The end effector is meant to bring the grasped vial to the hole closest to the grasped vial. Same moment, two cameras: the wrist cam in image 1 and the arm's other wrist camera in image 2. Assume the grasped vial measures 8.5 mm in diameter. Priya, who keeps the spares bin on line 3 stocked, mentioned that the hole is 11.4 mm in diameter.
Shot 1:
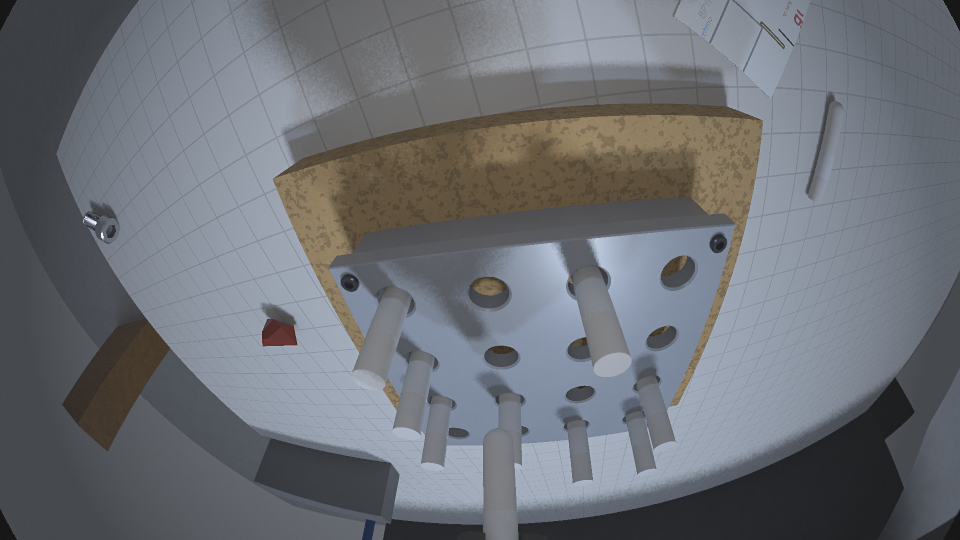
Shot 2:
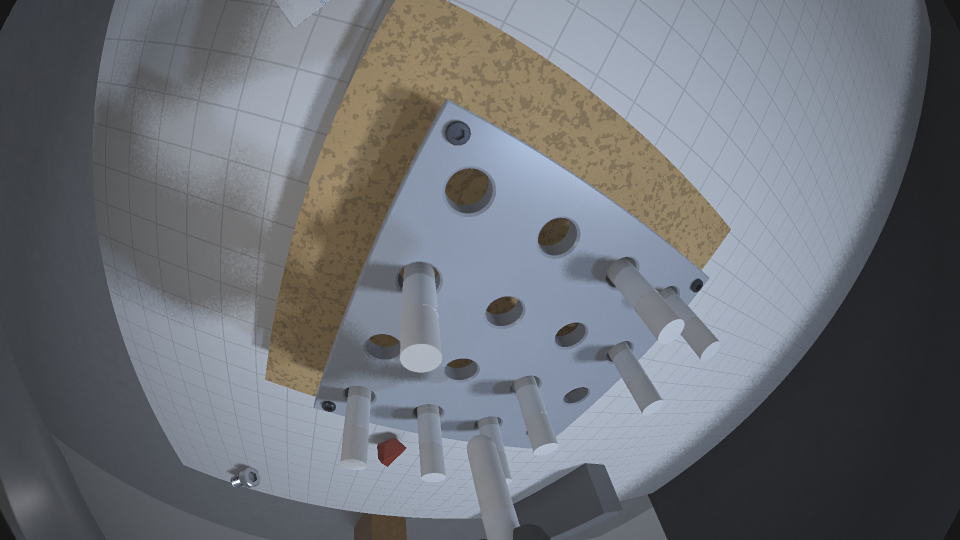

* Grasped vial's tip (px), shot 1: [497, 429]
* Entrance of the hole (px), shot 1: [501, 358]
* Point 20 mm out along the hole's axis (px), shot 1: [500, 410]
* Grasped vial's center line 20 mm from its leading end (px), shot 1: [499, 494]
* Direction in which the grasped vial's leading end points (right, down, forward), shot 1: [0.00, -0.60, 0.80]
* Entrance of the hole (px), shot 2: [461, 371]
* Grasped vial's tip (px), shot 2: [478, 436]
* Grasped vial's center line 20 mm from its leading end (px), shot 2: [493, 496]
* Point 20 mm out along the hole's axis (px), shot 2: [469, 420]
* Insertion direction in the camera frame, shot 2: [-0.16, -0.53, 0.83]
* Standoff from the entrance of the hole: 25.0 mm
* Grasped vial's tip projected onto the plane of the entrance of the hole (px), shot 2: [467, 374]
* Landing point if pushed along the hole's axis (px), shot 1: [499, 363]
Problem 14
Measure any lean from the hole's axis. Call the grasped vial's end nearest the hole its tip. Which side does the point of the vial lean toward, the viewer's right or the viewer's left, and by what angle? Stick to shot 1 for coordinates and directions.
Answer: The viewer's left, 3°
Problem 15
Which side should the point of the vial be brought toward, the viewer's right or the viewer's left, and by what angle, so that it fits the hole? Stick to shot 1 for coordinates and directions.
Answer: The viewer's right, 3°
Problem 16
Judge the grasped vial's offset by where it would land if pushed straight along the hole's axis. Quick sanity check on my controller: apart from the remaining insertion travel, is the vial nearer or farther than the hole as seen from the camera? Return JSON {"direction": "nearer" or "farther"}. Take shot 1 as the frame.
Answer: {"direction": "farther"}
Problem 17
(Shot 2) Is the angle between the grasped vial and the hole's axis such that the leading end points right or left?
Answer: Left
